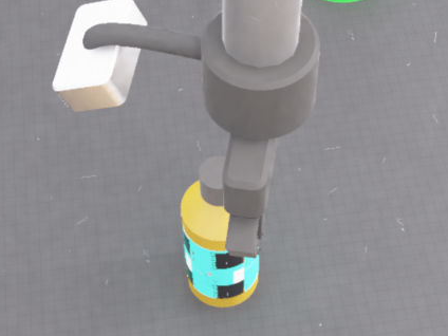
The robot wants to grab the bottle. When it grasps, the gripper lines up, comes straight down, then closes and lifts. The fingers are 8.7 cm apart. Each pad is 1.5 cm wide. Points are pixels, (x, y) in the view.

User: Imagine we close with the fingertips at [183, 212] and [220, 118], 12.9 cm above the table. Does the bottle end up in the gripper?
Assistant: No
